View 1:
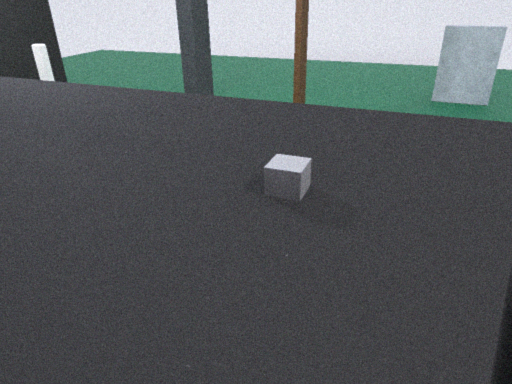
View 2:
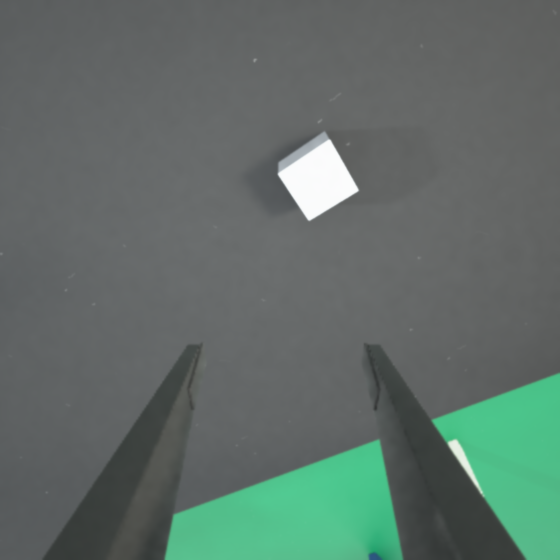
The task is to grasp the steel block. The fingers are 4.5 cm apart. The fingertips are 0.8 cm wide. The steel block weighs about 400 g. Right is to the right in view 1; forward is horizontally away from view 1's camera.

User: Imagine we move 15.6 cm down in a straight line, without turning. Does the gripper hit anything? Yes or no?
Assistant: No
